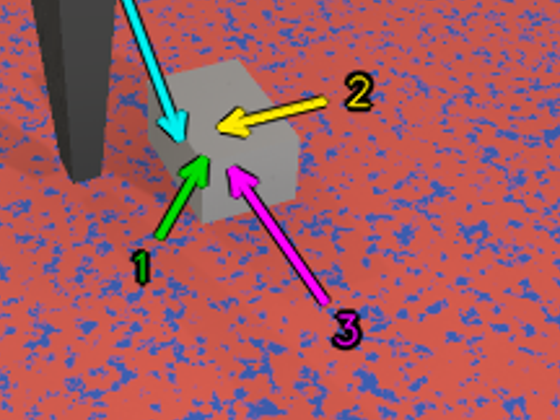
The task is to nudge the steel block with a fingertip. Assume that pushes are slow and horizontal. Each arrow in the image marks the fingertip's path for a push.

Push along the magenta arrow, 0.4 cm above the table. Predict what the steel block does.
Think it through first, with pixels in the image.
The push goes from (324, 301) to (233, 171).
In the image, it goes mostly up.
The center of mass is at (220, 138). Projected to the push's height, it's at (219, 153).
The push's line passes through the center of mass.
Pushing up, through the center of mass, slides it with almost no turn.
Answer: It slides along with almost no turn.
